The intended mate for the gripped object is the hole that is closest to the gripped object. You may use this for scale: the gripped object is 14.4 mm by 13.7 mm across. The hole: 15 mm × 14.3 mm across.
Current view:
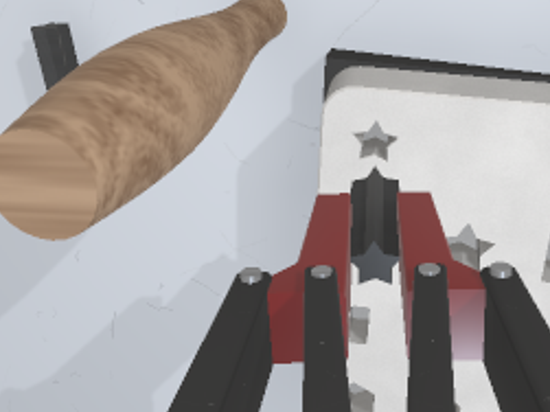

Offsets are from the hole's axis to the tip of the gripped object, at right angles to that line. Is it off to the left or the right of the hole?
right

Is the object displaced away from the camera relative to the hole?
Yes

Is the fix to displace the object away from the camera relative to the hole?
No

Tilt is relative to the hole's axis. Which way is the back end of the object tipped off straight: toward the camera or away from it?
The back end is tipped away from the camera.

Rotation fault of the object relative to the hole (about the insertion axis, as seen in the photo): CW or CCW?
CCW

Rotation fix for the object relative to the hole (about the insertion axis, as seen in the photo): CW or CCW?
CW

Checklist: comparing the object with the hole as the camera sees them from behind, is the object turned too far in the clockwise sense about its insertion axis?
No

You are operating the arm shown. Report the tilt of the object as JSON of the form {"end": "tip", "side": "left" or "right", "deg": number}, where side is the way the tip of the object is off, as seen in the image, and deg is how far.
{"end": "tip", "side": "left", "deg": 3.1}

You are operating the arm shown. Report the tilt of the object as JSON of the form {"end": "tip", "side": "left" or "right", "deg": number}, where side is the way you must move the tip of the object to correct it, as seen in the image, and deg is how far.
{"end": "tip", "side": "right", "deg": 3.1}

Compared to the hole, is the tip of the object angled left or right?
Left.
